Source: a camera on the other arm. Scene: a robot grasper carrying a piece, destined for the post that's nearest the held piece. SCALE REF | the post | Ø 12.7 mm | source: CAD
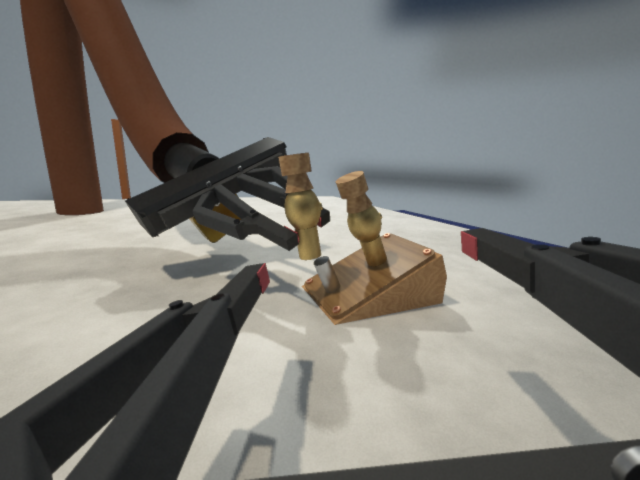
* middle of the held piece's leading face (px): [310, 256]
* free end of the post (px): [321, 260]
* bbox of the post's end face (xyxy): [313, 255, 329, 265]
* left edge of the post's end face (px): [313, 264]
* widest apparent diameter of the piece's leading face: 22 px
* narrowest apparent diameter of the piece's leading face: 7 px
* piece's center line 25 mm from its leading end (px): [305, 224]
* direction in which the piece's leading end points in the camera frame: [0.14, 0.96, 0.25]
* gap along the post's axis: 5.4 mm
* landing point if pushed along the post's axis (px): [313, 262]
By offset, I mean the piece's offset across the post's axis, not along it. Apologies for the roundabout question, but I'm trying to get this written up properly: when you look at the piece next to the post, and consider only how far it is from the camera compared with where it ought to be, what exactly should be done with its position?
Move it closer to the camera
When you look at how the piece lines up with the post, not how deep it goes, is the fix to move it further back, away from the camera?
No
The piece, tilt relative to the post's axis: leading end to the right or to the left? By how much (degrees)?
14° left
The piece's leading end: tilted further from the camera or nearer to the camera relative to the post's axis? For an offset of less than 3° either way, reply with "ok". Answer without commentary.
nearer
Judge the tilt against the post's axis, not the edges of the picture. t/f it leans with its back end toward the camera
false
